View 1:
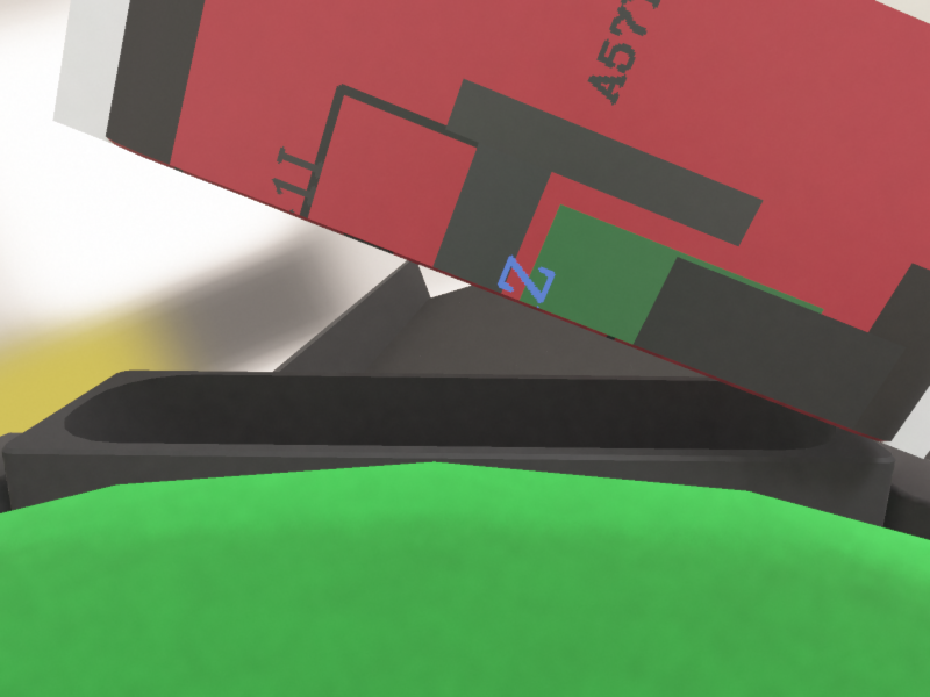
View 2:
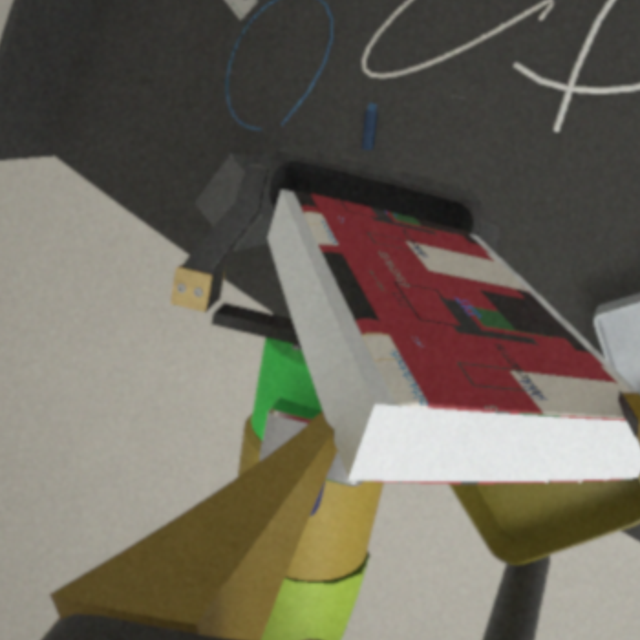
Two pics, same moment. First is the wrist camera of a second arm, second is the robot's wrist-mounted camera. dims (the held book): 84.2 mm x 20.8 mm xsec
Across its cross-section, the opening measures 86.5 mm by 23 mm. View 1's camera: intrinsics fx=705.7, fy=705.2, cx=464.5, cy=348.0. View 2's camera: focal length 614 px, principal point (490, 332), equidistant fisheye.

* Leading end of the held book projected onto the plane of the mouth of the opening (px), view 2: (380, 227)
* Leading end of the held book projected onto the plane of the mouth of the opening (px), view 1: (506, 431)

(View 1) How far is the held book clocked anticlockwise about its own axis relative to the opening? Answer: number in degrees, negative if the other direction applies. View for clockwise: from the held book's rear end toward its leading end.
-3.6

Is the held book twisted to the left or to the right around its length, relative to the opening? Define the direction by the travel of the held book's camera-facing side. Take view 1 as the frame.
Left

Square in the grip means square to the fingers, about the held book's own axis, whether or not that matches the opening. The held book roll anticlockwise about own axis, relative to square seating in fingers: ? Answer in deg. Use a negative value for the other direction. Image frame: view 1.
-24.4
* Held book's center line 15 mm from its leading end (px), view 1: (572, 127)
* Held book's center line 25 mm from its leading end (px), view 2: (398, 262)
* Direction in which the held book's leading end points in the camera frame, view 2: [-0.42, -0.51, 0.75]
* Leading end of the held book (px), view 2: (378, 236)
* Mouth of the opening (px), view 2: (370, 207)

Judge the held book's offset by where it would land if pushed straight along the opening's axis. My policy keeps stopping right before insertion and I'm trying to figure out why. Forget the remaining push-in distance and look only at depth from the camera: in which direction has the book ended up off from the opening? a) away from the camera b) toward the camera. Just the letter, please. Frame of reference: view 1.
b
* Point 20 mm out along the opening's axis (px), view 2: (368, 215)
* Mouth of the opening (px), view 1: (452, 407)
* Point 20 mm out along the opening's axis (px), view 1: (454, 236)
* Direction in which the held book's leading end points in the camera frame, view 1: [-0.35, 0.87, 0.35]

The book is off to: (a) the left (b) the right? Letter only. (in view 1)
b

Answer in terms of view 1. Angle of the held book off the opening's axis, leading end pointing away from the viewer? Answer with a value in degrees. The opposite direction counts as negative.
6.1

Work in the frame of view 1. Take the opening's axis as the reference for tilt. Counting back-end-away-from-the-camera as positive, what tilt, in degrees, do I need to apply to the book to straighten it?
6.1 degrees
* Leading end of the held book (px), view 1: (511, 272)

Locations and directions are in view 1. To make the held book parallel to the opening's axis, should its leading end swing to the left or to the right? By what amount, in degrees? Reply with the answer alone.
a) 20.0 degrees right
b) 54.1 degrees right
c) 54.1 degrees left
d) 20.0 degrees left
a

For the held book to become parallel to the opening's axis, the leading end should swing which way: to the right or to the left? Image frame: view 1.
Right

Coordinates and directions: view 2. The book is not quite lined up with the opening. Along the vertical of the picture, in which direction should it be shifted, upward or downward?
Upward

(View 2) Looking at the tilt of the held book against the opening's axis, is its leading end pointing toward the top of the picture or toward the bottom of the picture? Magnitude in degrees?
11.9 degrees up

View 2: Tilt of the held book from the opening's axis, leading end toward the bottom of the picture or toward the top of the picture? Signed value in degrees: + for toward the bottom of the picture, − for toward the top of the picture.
-11.9

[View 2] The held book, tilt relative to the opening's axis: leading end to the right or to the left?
Left

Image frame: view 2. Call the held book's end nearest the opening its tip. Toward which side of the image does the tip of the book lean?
Left
